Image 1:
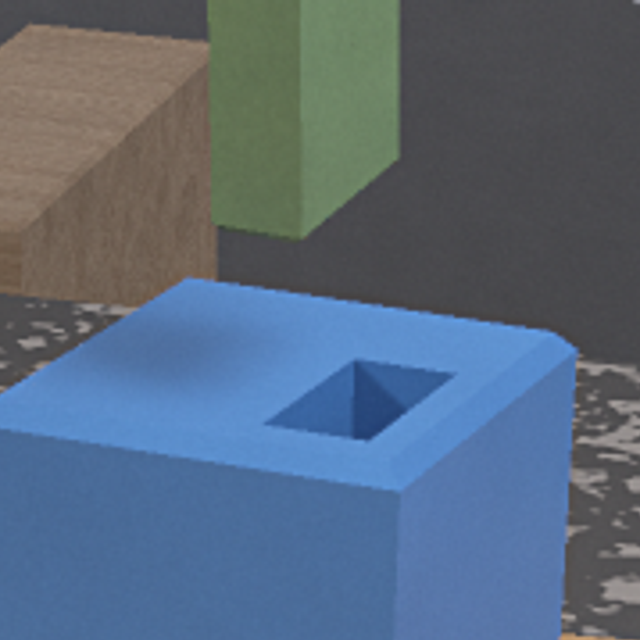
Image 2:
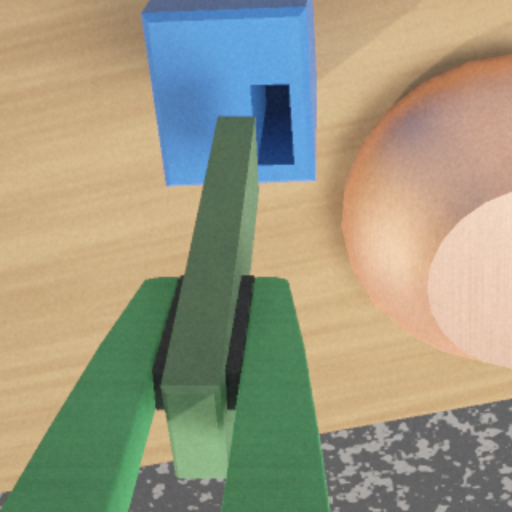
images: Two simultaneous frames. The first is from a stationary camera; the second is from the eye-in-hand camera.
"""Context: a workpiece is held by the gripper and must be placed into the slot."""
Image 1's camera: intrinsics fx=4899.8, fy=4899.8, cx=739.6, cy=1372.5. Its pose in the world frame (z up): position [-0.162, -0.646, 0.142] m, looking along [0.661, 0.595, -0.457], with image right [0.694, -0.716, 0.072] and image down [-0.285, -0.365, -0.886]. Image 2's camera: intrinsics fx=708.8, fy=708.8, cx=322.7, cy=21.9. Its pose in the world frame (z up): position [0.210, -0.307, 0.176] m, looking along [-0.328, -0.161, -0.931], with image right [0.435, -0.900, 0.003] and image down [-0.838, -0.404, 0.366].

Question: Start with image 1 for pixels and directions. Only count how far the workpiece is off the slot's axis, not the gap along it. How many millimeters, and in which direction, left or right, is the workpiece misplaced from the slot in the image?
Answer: 5.4 mm, left
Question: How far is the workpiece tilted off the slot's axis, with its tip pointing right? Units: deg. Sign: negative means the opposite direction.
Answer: 2
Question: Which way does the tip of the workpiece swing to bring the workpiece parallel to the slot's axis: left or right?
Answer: Left
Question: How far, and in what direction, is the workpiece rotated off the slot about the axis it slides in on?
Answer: 2 degrees clockwise
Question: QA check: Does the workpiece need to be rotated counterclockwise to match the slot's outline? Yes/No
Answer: Yes
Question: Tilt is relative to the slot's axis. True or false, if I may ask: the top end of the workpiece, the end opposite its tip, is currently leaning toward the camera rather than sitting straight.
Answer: True
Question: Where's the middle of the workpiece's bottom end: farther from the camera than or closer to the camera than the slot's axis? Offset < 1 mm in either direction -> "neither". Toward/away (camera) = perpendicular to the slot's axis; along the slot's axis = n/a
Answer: Farther
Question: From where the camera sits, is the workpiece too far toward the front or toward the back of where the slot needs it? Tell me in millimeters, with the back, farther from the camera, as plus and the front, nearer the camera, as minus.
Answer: +4.4 mm
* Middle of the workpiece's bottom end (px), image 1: (306, 198)
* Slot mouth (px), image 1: (361, 398)
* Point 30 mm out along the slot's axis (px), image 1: (374, 53)
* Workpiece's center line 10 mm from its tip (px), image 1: (306, 86)
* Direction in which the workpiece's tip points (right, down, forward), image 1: [-0.04, 0.83, 0.55]
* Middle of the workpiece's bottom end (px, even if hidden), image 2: (239, 153)
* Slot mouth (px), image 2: (272, 125)
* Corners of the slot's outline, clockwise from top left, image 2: (249, 85), (289, 83), (294, 164), (256, 165)
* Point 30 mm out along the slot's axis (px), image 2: (263, 196)
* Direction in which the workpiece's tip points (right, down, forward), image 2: [-0.01, -0.47, 0.88]
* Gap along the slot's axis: 16.2 mm
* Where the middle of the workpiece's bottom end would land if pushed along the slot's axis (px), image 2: (246, 118)
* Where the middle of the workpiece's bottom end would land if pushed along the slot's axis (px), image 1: (301, 381)
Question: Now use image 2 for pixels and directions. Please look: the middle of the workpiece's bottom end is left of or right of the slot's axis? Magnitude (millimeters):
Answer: 6.9 mm left
